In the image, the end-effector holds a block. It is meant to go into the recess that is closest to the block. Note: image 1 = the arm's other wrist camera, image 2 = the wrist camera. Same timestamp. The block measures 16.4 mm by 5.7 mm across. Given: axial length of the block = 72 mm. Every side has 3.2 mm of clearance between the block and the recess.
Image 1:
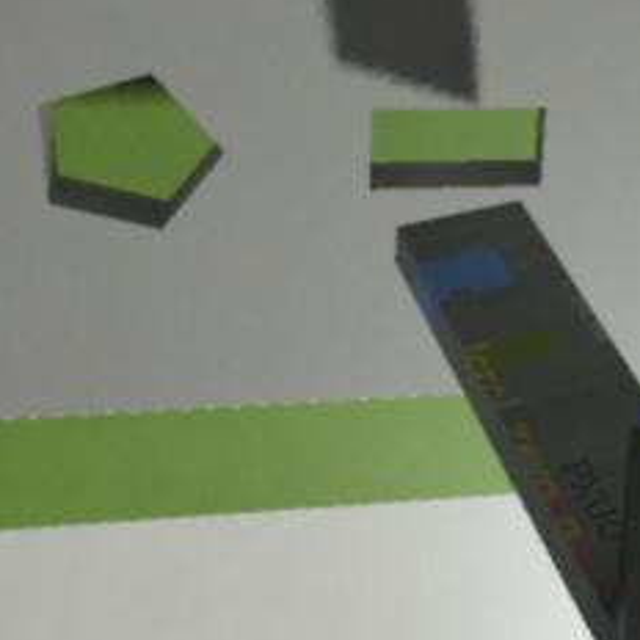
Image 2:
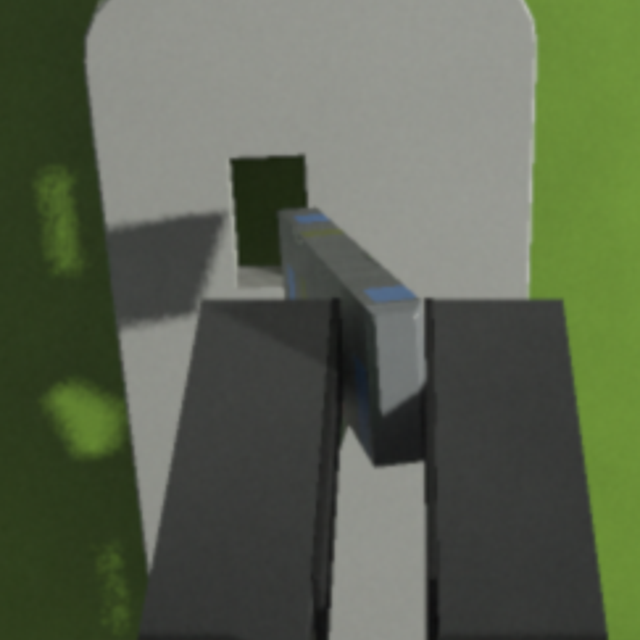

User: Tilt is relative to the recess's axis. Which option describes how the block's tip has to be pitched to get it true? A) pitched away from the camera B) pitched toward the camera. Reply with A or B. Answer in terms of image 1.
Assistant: A

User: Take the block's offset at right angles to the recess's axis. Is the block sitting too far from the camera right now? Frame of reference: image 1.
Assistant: Yes

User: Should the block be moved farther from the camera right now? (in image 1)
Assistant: No

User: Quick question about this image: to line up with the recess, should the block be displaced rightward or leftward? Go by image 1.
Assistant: It should be displaced rightward.

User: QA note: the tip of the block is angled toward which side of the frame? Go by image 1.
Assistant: Left
